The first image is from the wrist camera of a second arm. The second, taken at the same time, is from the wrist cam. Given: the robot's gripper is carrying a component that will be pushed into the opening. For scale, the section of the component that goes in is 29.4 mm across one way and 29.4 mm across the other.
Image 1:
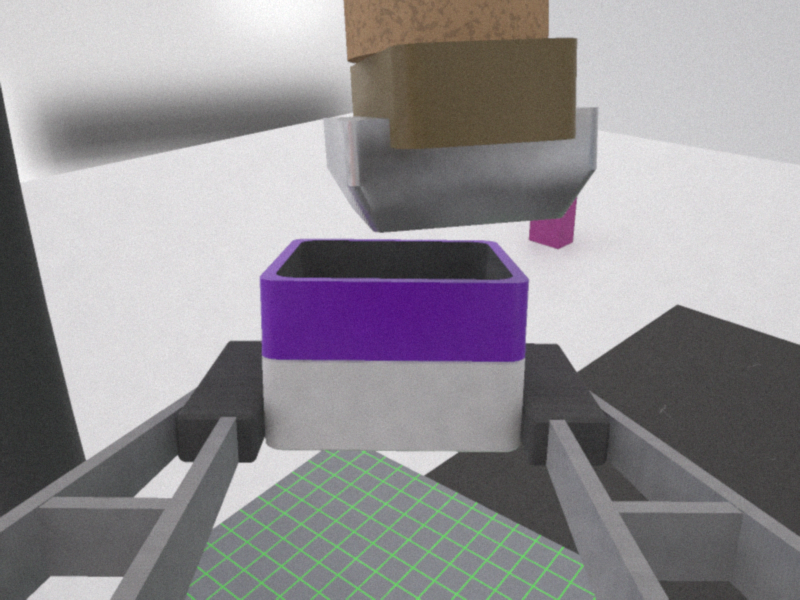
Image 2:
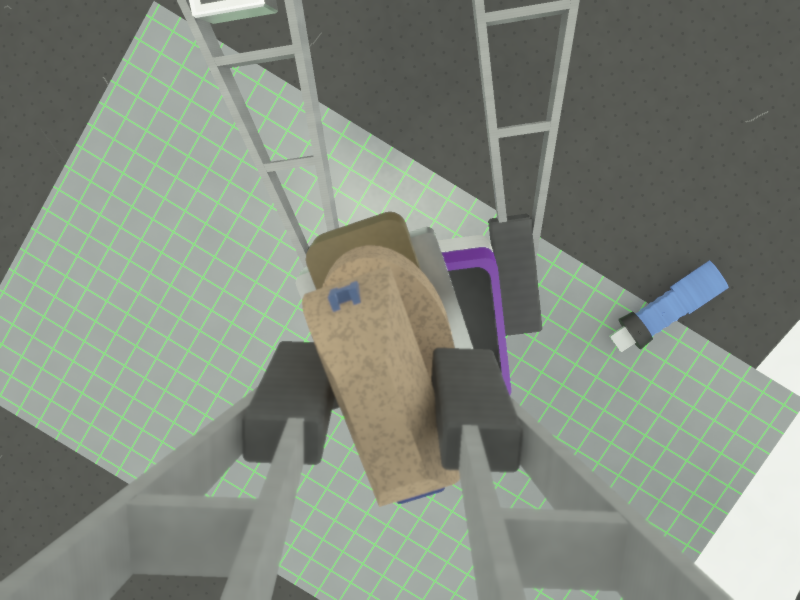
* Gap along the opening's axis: 8.5 mm
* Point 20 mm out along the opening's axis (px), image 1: (396, 123)
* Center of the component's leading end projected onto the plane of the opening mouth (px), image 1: (446, 274)
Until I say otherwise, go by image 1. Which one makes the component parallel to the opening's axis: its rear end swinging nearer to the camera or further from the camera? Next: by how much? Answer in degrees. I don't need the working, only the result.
Further, 2°
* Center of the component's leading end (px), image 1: (448, 212)
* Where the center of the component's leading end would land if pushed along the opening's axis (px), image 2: (390, 292)
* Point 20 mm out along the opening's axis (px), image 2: (427, 374)
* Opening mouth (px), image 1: (394, 257)
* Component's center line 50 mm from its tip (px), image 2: (383, 395)
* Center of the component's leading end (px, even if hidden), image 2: (388, 304)
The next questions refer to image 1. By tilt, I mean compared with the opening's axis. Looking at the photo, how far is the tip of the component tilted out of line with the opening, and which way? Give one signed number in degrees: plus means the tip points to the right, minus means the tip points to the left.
3°
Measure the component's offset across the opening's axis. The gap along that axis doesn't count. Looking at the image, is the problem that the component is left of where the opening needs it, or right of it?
It's right of it.
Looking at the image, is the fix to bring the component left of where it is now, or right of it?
The fix is to bring it left.
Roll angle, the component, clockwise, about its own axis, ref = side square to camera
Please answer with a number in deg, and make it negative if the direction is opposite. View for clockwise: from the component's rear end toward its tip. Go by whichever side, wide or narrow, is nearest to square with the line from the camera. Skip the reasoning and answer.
-14
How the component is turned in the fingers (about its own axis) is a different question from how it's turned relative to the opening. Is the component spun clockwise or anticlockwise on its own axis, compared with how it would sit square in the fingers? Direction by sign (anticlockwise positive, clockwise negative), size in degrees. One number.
21
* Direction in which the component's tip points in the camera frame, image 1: [0.05, 0.96, 0.27]
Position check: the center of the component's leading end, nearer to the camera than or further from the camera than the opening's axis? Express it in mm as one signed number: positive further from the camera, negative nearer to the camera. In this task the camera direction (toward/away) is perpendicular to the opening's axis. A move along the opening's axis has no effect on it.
-12.5
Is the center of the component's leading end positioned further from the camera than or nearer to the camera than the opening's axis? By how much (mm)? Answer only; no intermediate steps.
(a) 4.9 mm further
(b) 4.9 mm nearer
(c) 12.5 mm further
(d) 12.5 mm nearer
d
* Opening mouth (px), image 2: (428, 339)
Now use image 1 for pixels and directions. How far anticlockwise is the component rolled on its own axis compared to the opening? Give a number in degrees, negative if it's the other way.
10
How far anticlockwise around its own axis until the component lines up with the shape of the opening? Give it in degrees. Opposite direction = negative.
-10
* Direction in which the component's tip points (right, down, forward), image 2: [0.00, -0.27, 0.96]
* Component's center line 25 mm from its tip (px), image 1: (442, 11)
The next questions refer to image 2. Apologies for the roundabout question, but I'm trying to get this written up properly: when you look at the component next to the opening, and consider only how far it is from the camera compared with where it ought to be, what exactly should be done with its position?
Move it farther from the camera
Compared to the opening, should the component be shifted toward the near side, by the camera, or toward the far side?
Toward the far side, 10.6 mm.
